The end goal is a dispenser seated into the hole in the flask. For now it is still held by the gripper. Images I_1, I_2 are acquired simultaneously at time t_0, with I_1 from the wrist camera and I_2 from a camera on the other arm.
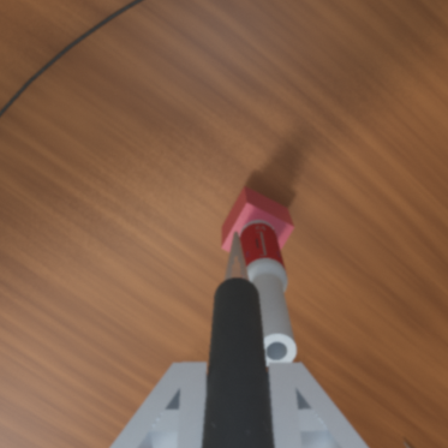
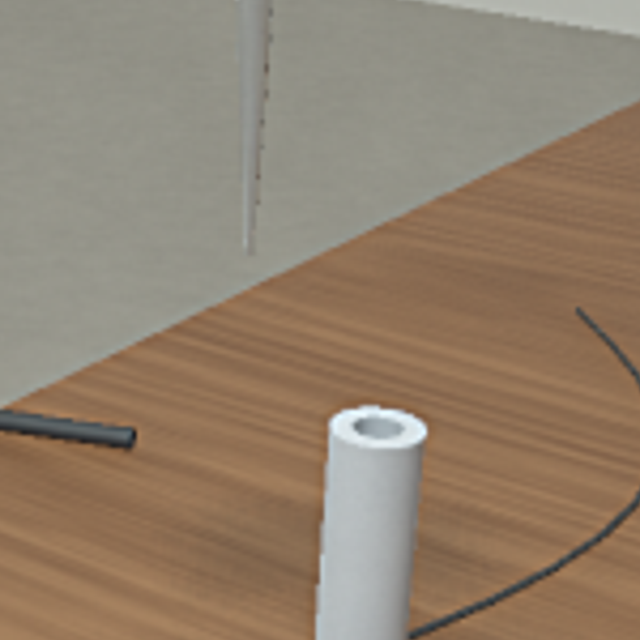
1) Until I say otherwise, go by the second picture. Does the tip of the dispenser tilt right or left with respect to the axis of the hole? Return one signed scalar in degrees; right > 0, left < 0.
2
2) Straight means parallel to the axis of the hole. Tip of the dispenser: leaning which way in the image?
Right
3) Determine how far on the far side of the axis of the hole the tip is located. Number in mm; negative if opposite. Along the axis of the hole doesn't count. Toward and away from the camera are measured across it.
37.2
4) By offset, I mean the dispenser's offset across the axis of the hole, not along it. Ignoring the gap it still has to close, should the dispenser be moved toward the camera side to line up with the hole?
Yes
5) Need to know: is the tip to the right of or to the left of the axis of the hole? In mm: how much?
Left, 18.3 mm
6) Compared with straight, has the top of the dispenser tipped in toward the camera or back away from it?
It has tipped 4 degrees back away from the camera.
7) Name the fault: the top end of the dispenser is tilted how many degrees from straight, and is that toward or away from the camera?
4 degrees away from the camera
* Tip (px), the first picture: (235, 233)
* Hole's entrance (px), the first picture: (276, 351)
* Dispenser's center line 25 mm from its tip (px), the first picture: (236, 264)
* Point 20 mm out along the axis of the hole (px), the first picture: (282, 389)
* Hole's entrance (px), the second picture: (378, 427)
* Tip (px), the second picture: (248, 254)
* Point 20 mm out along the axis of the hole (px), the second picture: (390, 273)
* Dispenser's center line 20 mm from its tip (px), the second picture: (252, 114)
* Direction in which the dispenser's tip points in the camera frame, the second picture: [-0.02, 0.96, 0.29]
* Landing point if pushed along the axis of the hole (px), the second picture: (245, 310)
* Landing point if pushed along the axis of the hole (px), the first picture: (235, 222)
